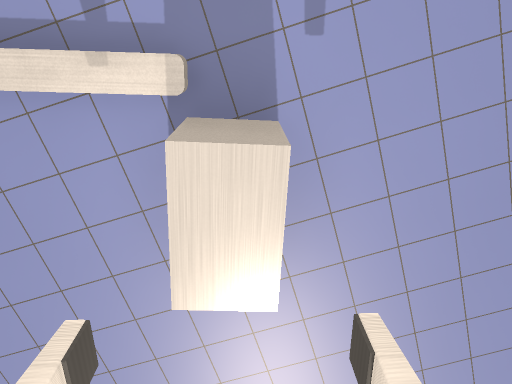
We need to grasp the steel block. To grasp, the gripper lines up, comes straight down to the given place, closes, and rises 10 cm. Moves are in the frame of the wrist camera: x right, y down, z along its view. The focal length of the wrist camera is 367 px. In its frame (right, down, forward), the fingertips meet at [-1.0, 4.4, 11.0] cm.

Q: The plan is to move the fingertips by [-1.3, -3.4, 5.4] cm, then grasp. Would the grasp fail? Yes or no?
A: No

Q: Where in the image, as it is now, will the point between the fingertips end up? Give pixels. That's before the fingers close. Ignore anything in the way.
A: [206, 214]

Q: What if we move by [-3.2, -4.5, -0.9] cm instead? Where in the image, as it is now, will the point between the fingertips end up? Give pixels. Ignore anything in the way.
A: [103, 188]

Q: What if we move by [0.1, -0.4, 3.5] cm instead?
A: [233, 294]

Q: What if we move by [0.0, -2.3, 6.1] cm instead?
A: [235, 238]

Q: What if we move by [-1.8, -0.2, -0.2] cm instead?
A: [163, 335]
